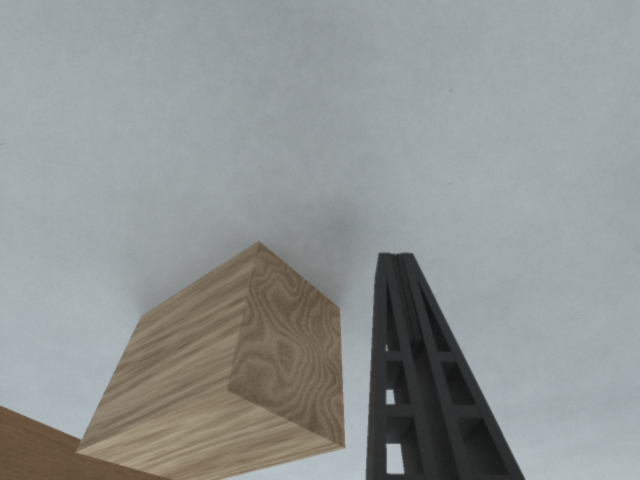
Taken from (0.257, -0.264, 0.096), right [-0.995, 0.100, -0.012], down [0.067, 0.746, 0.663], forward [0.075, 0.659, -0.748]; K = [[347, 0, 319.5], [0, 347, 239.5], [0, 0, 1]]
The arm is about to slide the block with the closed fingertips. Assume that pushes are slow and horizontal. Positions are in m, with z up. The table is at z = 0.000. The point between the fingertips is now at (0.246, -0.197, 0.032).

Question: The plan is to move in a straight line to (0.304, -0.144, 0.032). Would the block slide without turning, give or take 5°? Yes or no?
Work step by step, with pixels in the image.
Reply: The push goes from (393, 265) to (230, 373).
In the image, it goes mostly left.
The center of mass is at (225, 370). Projected to the push's height, it's at (223, 380).
The push's line passes through the center of mass.
Pushing left, through the center of mass, slides it with almost no turn.
Answer: Yes

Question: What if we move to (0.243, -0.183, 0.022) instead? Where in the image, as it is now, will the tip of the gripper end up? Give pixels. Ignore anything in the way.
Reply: (396, 272)
